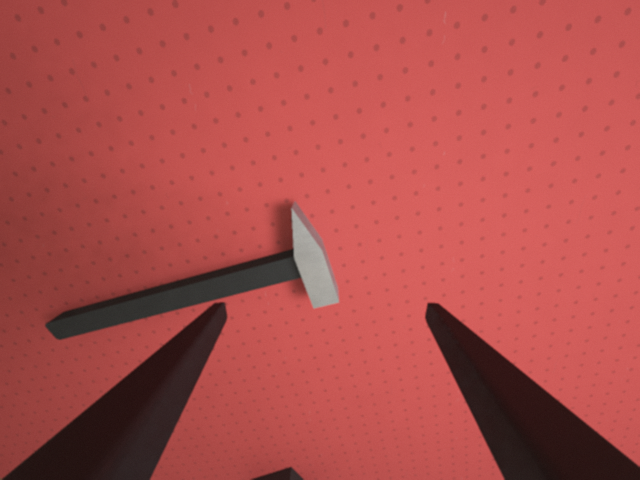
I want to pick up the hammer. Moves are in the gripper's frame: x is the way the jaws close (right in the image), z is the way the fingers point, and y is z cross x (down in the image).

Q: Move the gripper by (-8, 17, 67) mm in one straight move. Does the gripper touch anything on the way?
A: No.

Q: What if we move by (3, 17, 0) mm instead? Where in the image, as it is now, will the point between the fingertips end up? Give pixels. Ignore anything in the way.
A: (333, 349)

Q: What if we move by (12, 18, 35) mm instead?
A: (349, 293)

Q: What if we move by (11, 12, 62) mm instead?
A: (343, 259)

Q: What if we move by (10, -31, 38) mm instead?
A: (347, 195)
